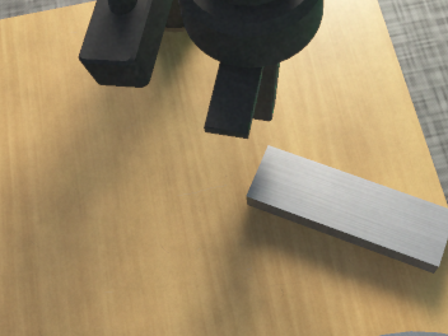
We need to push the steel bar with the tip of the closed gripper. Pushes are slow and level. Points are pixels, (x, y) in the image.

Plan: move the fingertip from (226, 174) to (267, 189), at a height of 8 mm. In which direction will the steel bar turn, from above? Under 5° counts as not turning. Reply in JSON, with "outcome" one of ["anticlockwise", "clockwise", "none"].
{"outcome": "none"}
